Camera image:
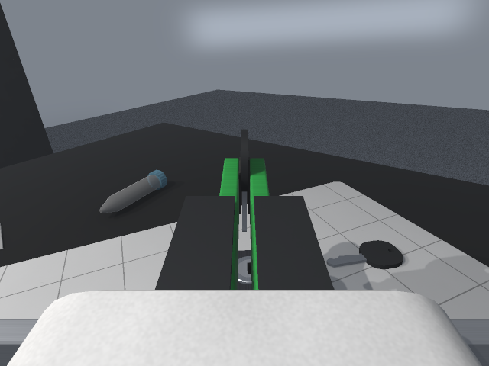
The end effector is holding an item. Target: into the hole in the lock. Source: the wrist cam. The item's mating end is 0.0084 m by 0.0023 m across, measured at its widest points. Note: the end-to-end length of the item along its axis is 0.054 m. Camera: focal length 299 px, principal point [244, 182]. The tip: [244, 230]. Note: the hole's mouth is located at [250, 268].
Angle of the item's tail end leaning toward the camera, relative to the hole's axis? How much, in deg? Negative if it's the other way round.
3
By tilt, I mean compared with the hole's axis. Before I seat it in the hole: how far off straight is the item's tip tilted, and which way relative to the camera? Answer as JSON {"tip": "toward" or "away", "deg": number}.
{"tip": "away", "deg": 3}
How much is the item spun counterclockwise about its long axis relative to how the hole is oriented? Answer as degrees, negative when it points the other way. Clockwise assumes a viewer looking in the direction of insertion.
0
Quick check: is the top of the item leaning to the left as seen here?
No.
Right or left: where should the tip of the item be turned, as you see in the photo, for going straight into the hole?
right
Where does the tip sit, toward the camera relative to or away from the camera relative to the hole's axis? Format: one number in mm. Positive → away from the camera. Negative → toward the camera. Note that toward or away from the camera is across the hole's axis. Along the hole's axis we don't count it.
2.1
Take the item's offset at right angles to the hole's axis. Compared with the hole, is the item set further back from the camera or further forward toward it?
Further back
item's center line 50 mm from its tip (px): [244, 140]
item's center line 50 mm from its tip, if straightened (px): [238, 138]
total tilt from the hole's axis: 4°
